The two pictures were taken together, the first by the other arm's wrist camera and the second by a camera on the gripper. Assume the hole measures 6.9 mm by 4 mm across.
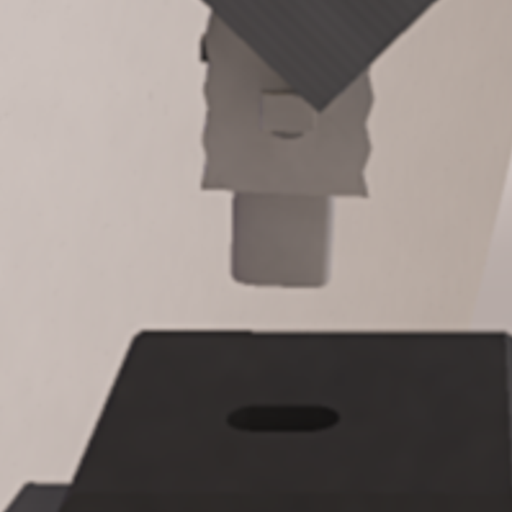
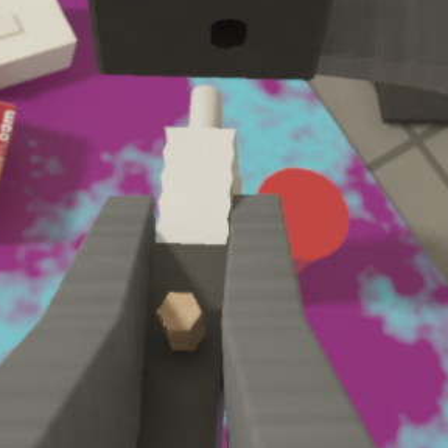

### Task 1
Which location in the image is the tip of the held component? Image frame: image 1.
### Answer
(281, 279)

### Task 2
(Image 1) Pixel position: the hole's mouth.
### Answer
(283, 418)

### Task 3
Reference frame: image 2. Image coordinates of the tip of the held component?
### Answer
(207, 99)

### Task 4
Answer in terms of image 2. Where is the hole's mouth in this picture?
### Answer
(228, 34)

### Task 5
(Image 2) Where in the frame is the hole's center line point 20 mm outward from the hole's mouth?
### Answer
(227, 203)

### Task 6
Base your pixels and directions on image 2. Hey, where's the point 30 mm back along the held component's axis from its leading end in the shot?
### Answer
(186, 370)

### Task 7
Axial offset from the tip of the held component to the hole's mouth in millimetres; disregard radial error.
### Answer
8.0 mm

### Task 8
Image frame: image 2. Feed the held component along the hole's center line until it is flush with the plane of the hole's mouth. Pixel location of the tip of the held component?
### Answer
(208, 33)

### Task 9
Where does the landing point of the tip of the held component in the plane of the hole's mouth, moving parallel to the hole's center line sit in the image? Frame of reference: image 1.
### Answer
(285, 403)

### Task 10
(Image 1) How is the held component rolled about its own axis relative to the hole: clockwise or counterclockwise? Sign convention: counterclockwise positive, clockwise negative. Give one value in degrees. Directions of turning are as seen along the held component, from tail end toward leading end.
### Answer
5.1

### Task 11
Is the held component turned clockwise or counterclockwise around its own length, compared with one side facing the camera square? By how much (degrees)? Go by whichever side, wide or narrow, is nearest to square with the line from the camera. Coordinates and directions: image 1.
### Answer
counterclockwise, 0.7°

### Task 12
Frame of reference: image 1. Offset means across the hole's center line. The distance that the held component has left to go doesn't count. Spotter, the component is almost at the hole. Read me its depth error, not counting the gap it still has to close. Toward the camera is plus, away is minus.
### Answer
-2.2 mm

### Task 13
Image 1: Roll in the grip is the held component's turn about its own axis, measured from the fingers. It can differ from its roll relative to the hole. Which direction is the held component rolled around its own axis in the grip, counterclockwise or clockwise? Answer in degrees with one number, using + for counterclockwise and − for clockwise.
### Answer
-0.1

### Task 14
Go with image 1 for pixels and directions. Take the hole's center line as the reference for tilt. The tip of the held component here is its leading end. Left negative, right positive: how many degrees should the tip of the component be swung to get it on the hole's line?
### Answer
4.3°

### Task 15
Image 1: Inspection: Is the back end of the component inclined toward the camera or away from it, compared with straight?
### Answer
The back end is inclined 2.7° away from the camera.
